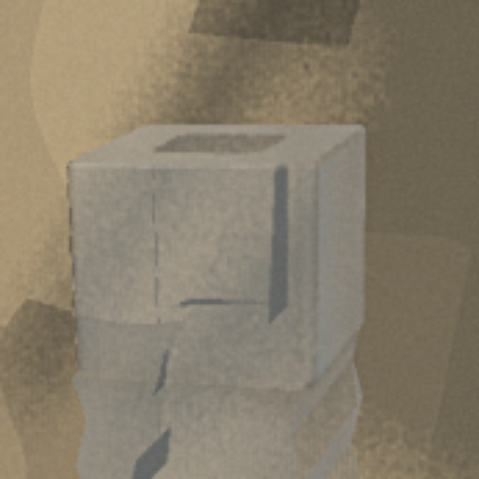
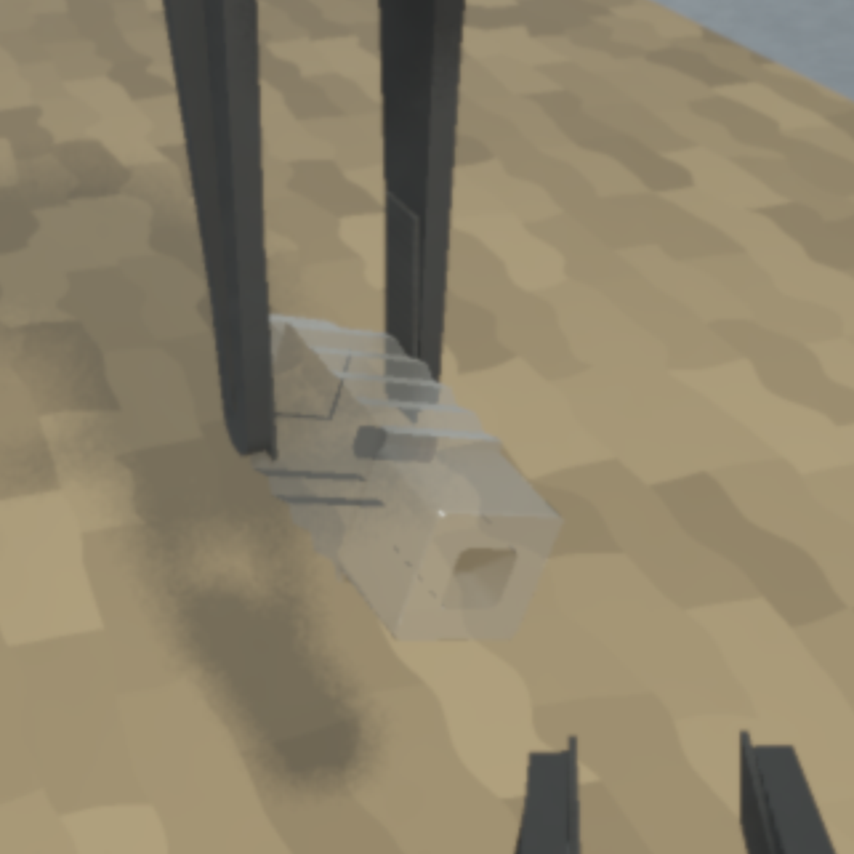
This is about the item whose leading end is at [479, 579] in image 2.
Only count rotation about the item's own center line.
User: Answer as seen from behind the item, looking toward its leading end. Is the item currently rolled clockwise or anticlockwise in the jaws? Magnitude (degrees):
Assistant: 20° anticlockwise
